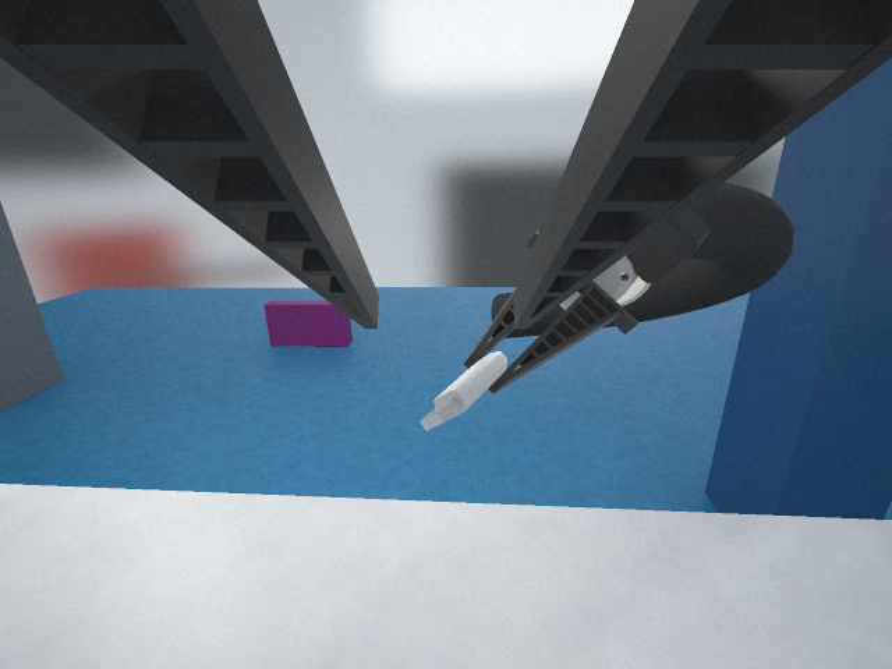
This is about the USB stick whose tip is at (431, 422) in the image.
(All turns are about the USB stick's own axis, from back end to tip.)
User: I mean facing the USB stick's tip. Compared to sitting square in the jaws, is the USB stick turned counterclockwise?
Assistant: no
